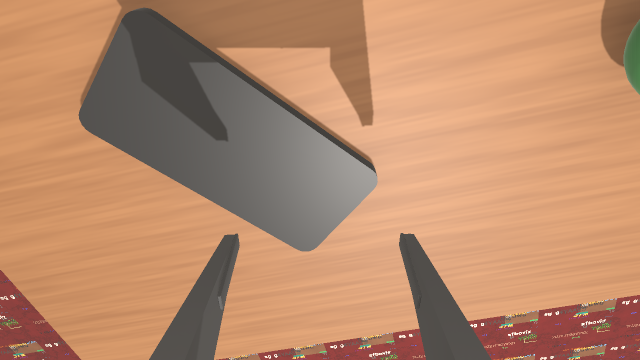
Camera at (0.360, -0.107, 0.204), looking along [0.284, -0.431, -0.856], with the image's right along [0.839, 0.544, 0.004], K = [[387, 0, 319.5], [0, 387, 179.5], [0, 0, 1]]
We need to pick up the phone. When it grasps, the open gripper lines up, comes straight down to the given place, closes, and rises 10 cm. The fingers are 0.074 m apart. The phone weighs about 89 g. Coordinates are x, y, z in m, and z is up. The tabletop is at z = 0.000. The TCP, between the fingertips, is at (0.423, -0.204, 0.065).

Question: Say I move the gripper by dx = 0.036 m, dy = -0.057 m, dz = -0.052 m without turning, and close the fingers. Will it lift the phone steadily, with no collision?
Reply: No

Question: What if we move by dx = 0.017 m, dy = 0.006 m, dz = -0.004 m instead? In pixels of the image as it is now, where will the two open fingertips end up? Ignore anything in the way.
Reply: (279, 241) and (434, 240)

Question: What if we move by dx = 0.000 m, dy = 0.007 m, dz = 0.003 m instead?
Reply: (244, 234) and (410, 233)

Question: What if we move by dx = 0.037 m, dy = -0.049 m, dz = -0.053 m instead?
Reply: (270, 260) and (382, 259)

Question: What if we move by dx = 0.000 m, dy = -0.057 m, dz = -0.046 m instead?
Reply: (210, 251) and (328, 251)

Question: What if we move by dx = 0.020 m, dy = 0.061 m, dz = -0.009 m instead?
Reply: (350, 152) and (523, 151)

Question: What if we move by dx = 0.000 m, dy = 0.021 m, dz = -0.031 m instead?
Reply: (268, 172) and (414, 171)

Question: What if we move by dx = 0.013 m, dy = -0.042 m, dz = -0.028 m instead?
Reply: (235, 265) and (363, 264)

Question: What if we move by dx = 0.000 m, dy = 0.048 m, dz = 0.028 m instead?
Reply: (287, 201) and (502, 200)
